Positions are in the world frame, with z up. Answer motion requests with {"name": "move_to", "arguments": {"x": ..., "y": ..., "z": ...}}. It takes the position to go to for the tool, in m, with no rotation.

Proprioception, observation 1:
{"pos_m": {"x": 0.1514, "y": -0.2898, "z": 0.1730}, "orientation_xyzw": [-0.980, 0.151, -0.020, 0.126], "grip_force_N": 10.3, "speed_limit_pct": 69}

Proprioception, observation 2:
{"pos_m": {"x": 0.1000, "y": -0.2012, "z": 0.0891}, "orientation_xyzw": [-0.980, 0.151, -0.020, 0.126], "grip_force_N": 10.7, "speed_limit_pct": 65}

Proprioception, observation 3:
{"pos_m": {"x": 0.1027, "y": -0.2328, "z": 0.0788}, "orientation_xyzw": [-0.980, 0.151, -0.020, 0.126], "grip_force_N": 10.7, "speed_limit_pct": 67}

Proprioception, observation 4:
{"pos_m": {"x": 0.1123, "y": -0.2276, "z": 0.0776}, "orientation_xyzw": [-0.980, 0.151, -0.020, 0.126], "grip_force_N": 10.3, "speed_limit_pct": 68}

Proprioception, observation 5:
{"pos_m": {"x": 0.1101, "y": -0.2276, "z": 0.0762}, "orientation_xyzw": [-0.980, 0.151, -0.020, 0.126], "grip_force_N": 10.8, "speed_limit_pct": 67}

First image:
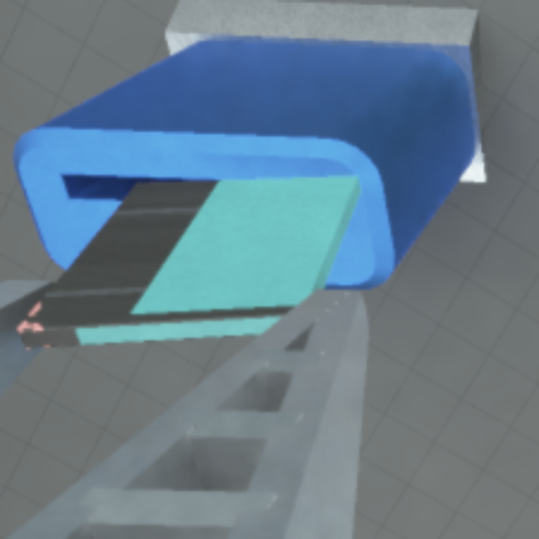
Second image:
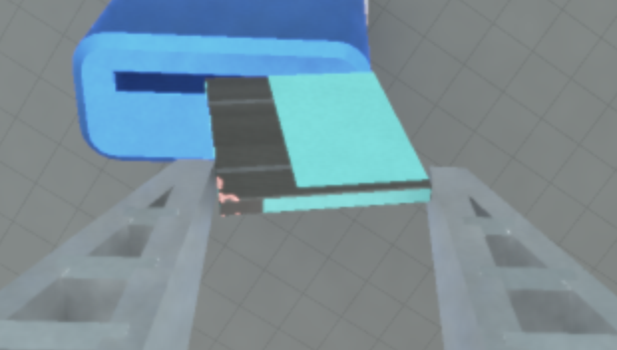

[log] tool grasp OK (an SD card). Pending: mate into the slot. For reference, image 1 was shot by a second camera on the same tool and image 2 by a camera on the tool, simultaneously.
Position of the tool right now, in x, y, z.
{"x": 0.1101, "y": -0.2276, "z": 0.0762}

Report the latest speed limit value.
67%
